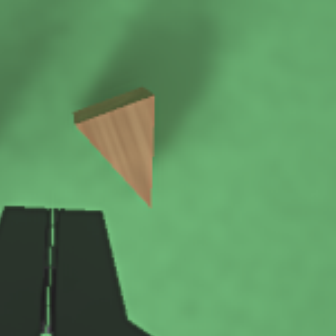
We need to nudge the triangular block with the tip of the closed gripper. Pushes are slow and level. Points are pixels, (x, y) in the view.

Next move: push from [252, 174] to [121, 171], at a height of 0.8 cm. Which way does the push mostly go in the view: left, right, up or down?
left

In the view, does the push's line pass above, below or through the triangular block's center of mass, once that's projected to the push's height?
Below it

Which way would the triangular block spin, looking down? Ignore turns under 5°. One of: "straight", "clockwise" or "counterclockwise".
clockwise
